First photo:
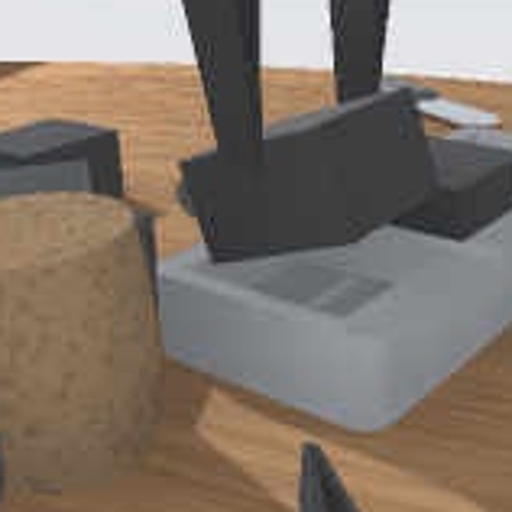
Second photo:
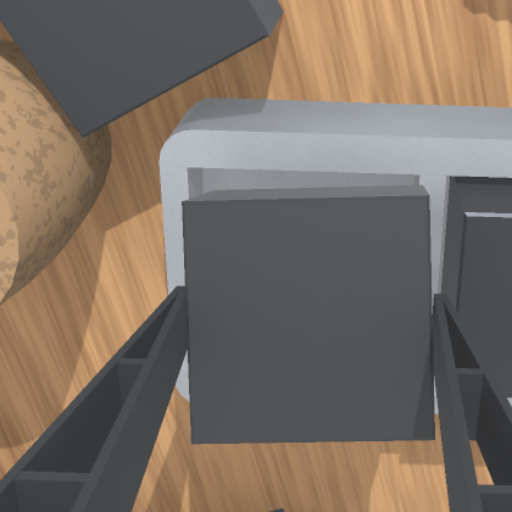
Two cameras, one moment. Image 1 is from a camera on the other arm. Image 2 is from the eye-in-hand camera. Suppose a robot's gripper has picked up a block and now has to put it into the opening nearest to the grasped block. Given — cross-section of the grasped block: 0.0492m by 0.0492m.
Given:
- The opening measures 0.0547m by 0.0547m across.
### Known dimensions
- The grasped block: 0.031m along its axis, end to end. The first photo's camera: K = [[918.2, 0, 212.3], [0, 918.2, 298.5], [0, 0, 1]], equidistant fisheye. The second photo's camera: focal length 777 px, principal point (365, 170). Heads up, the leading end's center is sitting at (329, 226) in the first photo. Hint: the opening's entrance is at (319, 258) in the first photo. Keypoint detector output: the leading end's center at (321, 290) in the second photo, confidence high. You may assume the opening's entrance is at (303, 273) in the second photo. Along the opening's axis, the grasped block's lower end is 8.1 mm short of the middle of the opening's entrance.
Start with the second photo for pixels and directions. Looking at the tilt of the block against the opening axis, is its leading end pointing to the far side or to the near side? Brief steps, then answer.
Leading end at (321, 290)
30 mm back along its center line: (309, 320)
If it were straight, that would be at (313, 365)
The difference has a component of 39.6 px to the near side
At about 4.21 px/mm, that's 39.6 / 4.21 = 9.4 mm
Its tail end leans asin(9.4 / 30) = 18° that way, so its leading end points to the far side
Answer: Far side

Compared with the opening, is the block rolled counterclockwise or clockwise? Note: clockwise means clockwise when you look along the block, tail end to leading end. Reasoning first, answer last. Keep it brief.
Across its leading end, its midline runs from (221, 292) to (422, 288)
Matched to the opening, that would run from (221, 285) to (422, 294)
So it's rolled about 4° counterclockwise
Answer: Counterclockwise

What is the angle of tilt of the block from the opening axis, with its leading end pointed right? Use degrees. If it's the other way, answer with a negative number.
4

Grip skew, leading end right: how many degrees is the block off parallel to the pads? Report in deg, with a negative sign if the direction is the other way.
2

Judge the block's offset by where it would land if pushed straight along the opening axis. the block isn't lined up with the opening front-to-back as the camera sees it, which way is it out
forward, toward the camera

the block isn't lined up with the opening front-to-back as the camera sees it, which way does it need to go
back, away from the camera

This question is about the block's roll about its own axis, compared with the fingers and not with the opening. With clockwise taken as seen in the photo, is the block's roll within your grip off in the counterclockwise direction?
Yes

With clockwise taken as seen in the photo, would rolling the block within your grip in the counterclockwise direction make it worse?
Yes
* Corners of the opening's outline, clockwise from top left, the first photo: (182, 268), (301, 213), (451, 249), (343, 318)
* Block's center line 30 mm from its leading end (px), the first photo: (297, 125)
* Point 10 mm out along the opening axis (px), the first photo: (319, 225)
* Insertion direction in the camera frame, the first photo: [0.07, 0.91, 0.42]
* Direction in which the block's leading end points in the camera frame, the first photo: [0.32, 0.92, 0.21]
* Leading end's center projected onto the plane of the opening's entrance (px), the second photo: (323, 273)
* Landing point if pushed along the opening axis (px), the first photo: (329, 252)
